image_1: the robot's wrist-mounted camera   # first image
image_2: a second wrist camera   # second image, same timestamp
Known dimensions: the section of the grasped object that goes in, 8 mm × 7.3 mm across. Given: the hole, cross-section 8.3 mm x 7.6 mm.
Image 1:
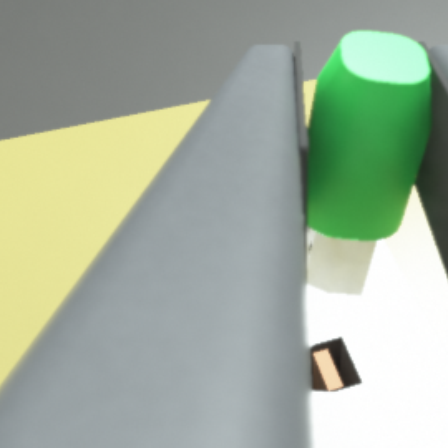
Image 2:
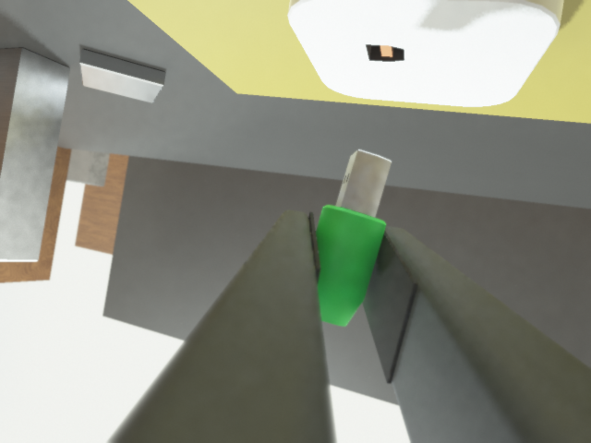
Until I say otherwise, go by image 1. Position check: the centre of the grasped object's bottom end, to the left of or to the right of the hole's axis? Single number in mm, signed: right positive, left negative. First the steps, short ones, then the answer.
Leading end at [331, 269], hole at [328, 366]
Gap along the axis ≈ 21.7 mm
Pushed straight in, it lands at [326, 371]
Its miss has a component of 1.8 px left
Scale that way ≈ 6.94 px/mm
Offset = 1.8 / 6.94 = 0.3 mm
Final answer: -0.3

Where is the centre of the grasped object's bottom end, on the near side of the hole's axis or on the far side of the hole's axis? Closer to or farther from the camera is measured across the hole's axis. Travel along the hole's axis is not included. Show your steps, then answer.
Image 1: leading end at [331, 269], hole at [328, 366]
Image 2: leading end at [371, 157], hole at [385, 53]
Let g be the gap along the axis, d the offset away from image 1's camera, and s the offset to the right in image 1
s ≈ -0.3 mm
In image 1 it looks 11.6 mm out along the axis: 0.57 g + 0.82 d = 11.6
In image 2 it looks 19.8 mm out along the axis: 0.93 g + 0.36 d - 0.1 s = 19.8
Solving: g = 21.6 mm, d = -0.9 mm
Final answer: Near side

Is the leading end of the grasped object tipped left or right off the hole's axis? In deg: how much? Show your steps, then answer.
Leading end at [331, 269]
30 mm back along its center line: [377, 85]
If it were straight, that would be at [340, 82]
The difference has a component of 36.5 px right
At about 9.3 px/mm, that's 36.5 / 9.3 = 3.9 mm
Its back end leans asin(3.9 / 30) = 7° that way, so its leading end points left
Final answer: Left, 7°

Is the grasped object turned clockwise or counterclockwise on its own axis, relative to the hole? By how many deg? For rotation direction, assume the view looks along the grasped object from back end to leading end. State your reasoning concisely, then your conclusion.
Across its leading end, its midline runs from [303, 267] to [359, 272]
Matched to the hole, that would run from [304, 274] to [357, 265]
So it's rolled about 18° clockwise
Final answer: Clockwise, 18°
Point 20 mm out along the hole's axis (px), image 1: [333, 273]
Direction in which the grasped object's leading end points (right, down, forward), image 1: [-0.13, 0.82, 0.56]
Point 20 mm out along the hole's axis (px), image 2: [370, 149]
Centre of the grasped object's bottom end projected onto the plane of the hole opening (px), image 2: [388, 52]

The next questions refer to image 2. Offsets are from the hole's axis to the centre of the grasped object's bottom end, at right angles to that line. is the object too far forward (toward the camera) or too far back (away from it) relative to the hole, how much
too far forward, 0.7 mm

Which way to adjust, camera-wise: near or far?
Far.
